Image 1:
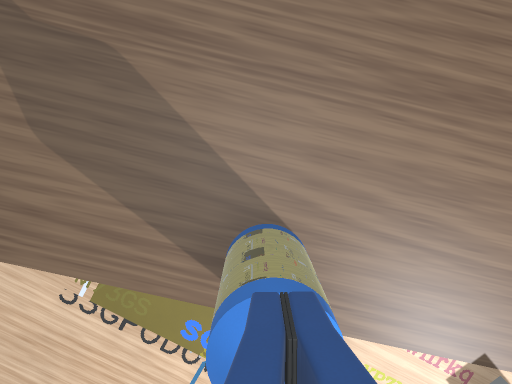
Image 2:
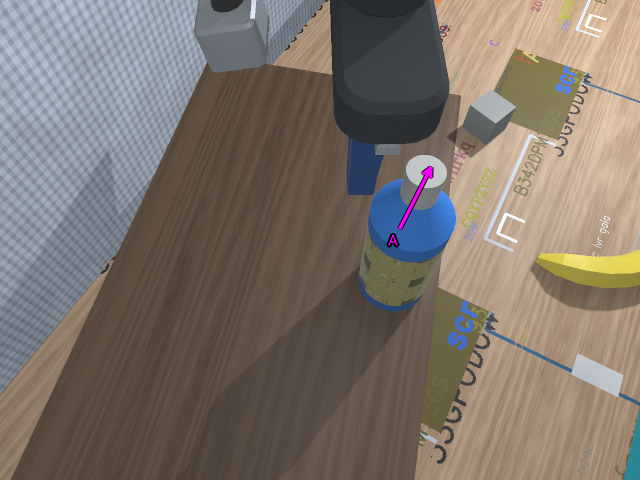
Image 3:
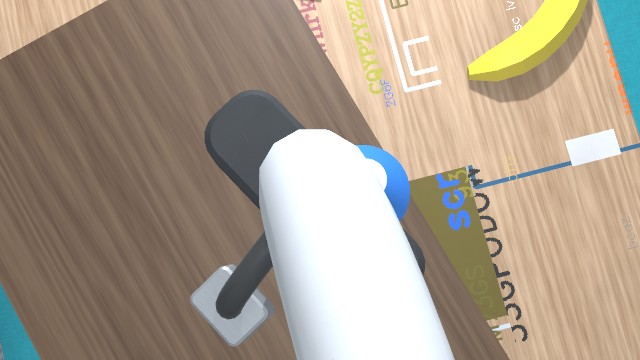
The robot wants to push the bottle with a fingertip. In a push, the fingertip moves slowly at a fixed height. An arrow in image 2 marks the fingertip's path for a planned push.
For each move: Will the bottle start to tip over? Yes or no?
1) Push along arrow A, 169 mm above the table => Yes
